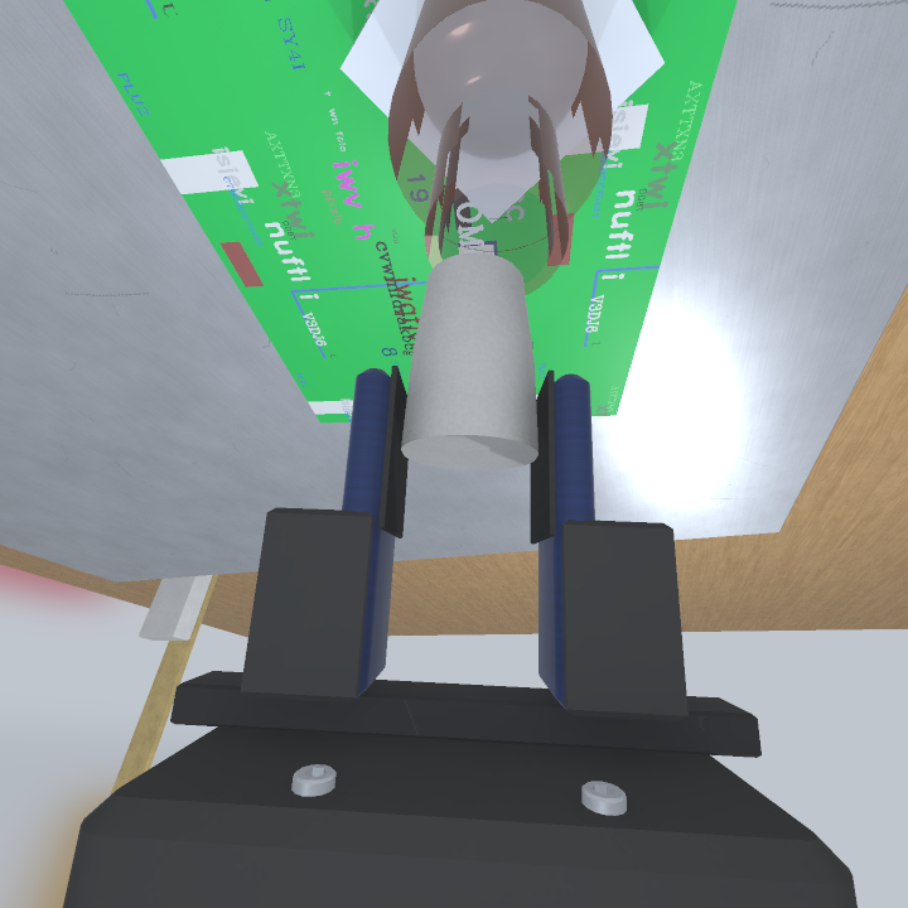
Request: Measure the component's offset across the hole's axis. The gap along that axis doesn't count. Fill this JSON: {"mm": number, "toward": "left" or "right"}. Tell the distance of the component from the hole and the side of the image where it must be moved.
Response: {"mm": 4.1, "toward": "right"}
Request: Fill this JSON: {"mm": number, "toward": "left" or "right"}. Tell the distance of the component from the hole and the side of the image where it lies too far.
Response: {"mm": 4.1, "toward": "left"}
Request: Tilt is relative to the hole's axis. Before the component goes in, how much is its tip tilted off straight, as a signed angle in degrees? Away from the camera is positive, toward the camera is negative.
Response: -18°
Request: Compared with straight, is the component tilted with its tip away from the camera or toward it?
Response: It's tilted with its tip toward the camera.
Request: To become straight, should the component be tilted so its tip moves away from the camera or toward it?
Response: It should be tilted so its tip moves away from the camera.
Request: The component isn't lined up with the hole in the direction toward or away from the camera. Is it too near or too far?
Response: Too far
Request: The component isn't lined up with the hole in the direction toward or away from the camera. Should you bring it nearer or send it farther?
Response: Nearer
